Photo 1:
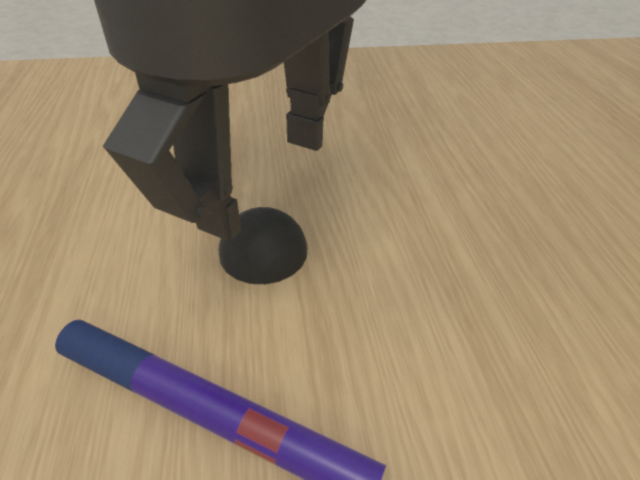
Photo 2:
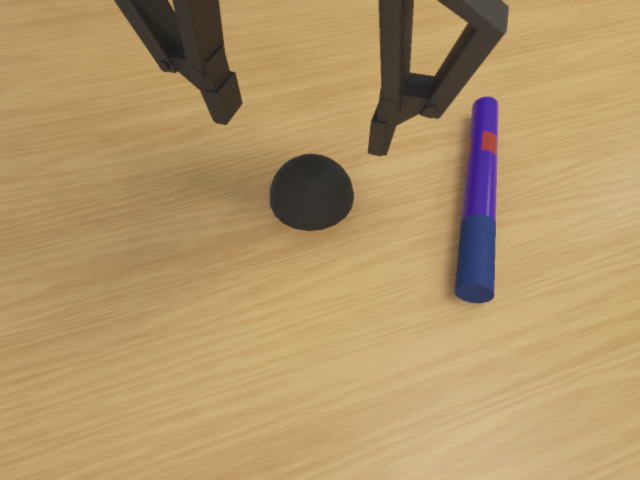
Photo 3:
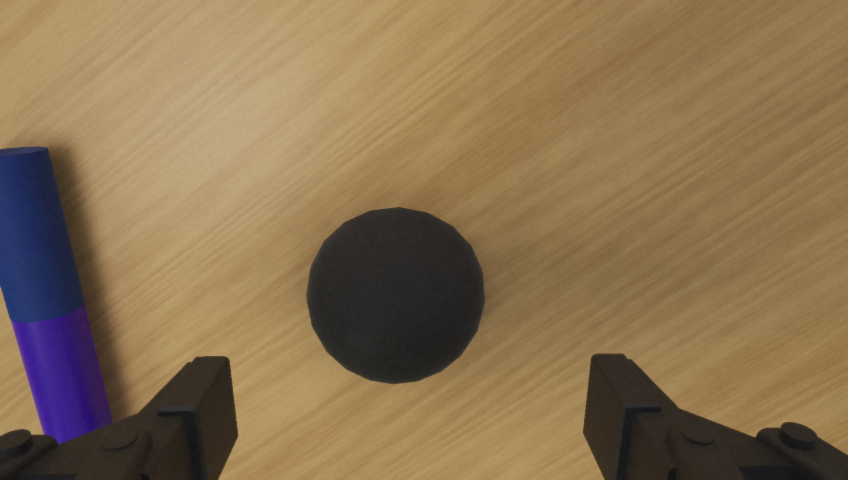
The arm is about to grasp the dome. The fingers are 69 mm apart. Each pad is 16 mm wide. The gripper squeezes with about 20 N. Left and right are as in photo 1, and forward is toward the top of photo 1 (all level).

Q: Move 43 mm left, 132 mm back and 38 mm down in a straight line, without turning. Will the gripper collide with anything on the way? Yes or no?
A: Yes
